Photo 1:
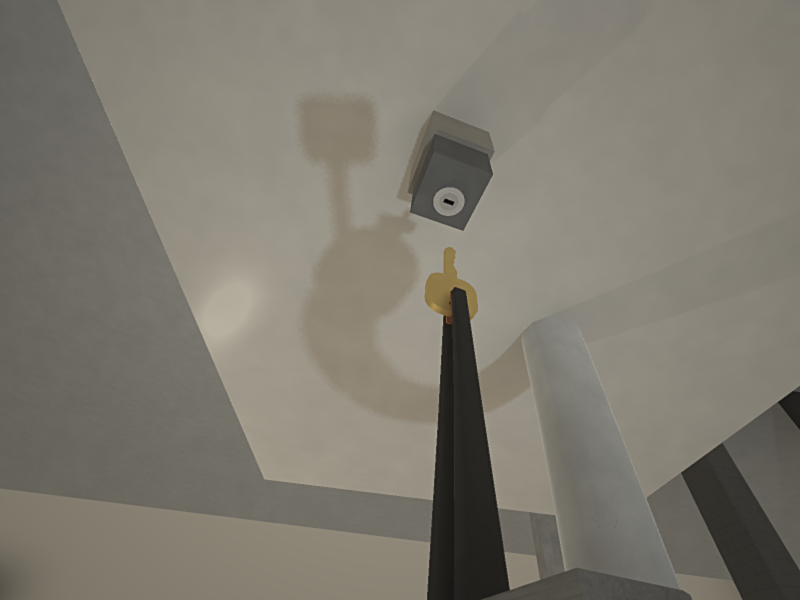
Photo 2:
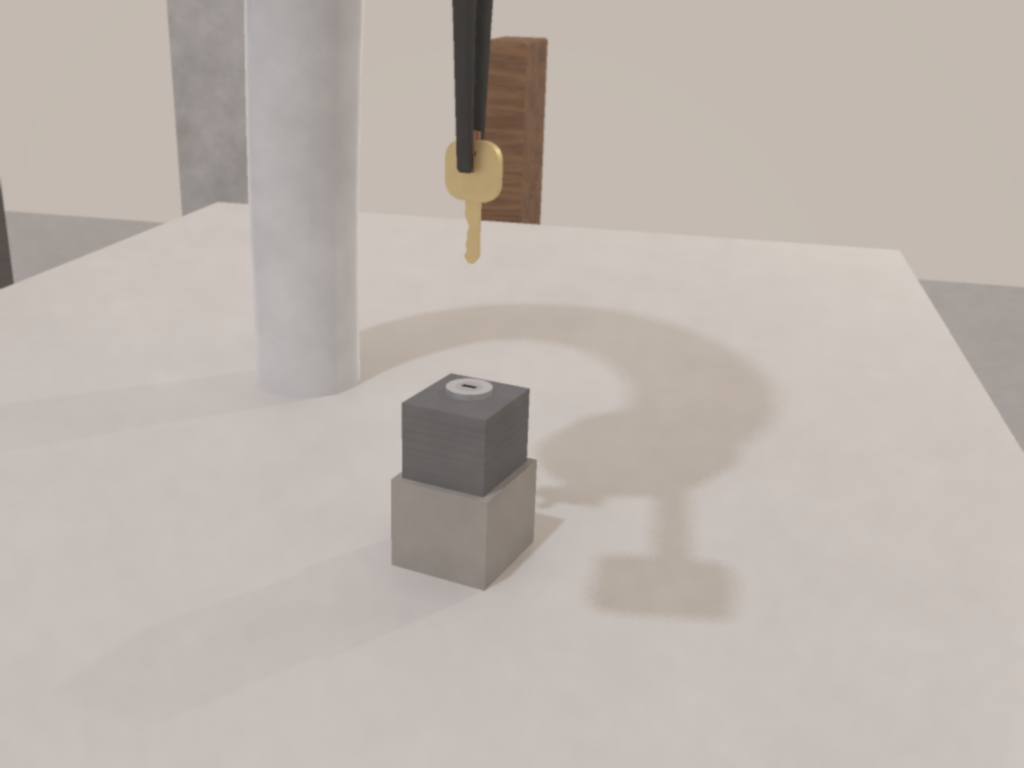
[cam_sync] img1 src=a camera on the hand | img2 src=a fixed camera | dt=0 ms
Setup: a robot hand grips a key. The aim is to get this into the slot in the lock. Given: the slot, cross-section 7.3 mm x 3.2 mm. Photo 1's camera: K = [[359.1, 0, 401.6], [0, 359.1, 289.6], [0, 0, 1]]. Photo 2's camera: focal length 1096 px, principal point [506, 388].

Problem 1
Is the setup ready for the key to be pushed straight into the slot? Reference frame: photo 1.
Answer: Yes. It's lined up and straight, so guide it straight in.
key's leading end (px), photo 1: [450, 249]
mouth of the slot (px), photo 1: [448, 201]
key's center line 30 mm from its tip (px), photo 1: [450, 282]
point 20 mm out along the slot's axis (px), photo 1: [449, 216]
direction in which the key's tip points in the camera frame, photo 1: [0.09, -0.65, 0.76]
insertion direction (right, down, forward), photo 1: [0.09, -0.65, 0.76]
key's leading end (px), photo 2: [471, 262]
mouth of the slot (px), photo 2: [469, 386]
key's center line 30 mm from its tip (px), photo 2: [472, 193]
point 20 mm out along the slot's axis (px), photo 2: [470, 344]
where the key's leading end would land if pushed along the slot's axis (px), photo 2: [469, 386]
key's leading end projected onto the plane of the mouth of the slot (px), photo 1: [448, 202]

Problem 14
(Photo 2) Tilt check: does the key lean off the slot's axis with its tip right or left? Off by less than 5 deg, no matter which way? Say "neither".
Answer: neither
